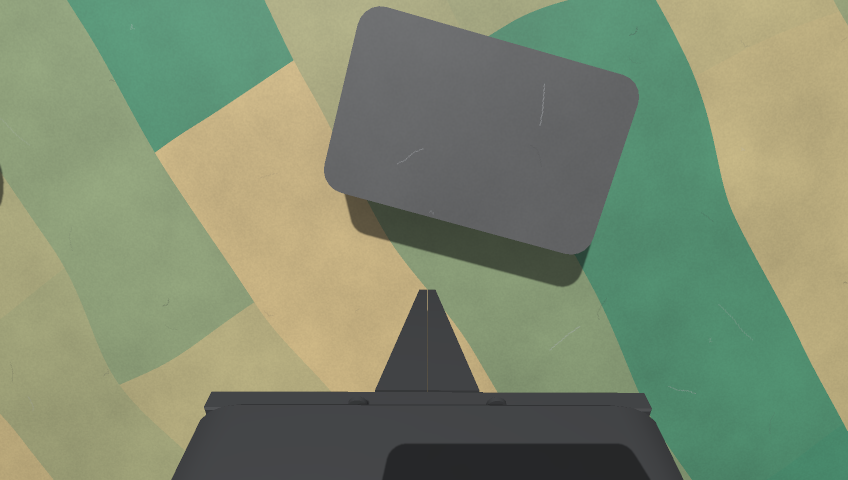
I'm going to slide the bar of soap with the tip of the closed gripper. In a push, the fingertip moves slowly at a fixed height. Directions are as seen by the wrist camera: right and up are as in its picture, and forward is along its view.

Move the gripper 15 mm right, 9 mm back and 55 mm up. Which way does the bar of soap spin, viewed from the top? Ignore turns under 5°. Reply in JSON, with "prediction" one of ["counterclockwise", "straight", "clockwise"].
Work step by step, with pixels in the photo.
The push goes from [427, 306] to [473, 145].
In the photo, it goes mostly up.
The center of mass is at [475, 136].
The push's line passes through the center of mass.
Pushing up, through the center of mass, slides it with almost no turn.
Answer: {"prediction": "straight"}

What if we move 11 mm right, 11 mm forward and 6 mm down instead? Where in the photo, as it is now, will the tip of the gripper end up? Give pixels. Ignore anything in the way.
[455, 318]
